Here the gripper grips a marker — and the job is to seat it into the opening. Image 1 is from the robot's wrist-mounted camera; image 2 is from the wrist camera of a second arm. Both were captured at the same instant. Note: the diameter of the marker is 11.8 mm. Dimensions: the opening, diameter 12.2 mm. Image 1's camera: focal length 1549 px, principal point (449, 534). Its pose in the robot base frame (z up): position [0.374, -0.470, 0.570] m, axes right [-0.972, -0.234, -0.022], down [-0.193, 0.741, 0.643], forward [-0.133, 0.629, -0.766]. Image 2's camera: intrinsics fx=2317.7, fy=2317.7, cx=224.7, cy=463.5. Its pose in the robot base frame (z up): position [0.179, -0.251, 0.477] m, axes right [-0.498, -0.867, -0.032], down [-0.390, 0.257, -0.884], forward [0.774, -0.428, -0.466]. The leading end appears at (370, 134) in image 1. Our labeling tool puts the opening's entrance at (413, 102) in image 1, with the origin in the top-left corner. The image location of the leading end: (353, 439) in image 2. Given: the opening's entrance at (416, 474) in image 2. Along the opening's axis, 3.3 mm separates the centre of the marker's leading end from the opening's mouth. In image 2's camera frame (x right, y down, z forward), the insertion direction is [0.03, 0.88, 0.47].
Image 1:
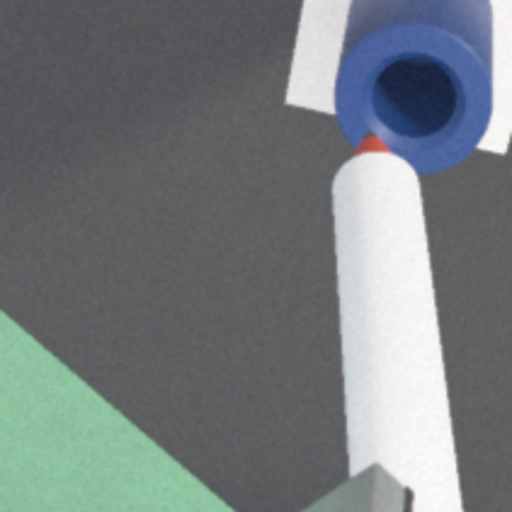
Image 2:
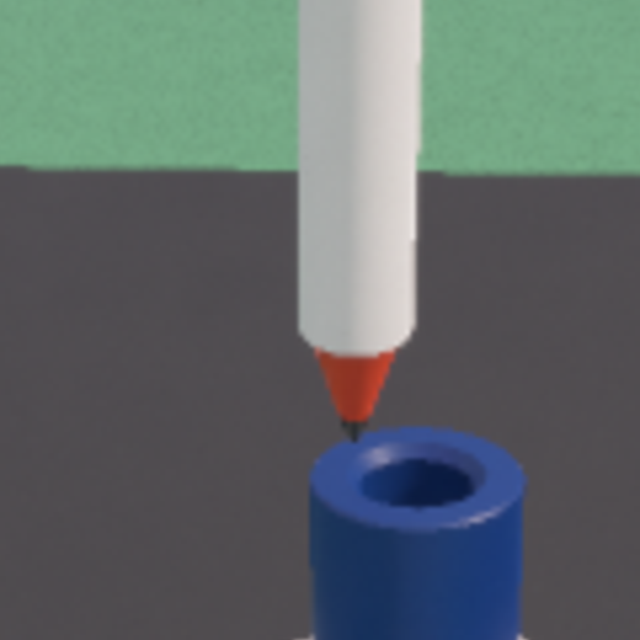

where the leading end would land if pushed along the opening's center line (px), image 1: (371, 124)

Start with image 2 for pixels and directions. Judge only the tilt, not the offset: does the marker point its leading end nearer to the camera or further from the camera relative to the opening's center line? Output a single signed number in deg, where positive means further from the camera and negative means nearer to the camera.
8

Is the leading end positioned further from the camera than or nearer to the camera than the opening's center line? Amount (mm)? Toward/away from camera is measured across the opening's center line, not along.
further, 1.7 mm

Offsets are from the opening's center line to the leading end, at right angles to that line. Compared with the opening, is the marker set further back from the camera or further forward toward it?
Further back
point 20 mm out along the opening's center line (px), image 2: (417, 303)
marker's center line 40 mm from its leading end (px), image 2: (358, 104)
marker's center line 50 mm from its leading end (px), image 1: (391, 351)
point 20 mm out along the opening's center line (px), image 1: (407, 167)
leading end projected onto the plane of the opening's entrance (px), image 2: (354, 466)

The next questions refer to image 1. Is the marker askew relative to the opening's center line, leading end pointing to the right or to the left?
left

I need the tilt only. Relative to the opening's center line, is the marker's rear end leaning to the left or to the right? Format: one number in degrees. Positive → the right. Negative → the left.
7

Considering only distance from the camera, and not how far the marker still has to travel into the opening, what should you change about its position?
Move it closer to the camera

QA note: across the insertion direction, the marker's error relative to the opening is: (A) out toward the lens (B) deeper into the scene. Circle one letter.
B

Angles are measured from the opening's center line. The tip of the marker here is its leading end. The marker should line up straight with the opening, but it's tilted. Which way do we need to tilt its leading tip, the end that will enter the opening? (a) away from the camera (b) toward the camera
a
